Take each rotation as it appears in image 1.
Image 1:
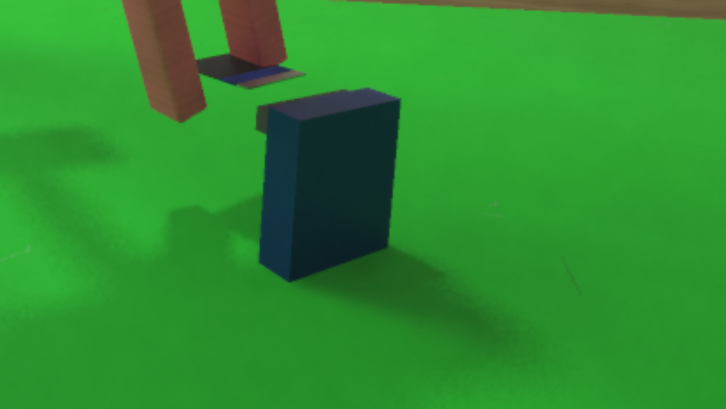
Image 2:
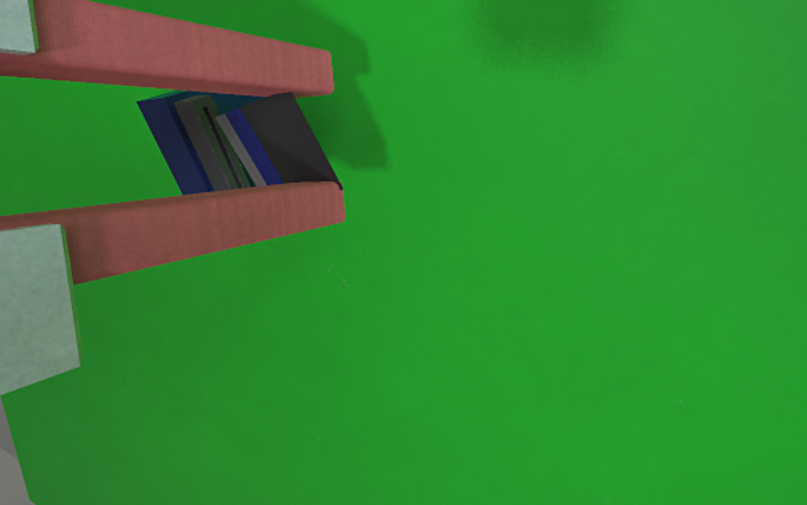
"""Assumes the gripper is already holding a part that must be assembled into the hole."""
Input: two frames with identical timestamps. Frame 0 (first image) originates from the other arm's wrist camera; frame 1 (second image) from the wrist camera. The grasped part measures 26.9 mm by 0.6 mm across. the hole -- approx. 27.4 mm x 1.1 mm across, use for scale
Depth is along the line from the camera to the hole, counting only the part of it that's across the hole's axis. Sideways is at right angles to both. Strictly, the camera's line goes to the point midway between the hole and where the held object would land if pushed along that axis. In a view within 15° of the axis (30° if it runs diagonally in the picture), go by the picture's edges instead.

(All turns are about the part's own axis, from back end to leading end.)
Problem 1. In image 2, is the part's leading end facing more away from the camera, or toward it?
Away
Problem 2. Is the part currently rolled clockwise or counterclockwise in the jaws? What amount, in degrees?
21° clockwise
